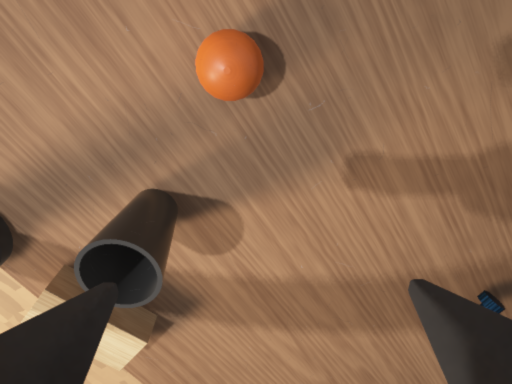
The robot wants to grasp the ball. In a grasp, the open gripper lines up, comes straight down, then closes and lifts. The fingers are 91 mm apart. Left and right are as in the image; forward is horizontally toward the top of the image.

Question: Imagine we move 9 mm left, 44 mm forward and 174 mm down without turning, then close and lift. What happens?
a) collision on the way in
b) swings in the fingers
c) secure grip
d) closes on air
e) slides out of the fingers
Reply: c
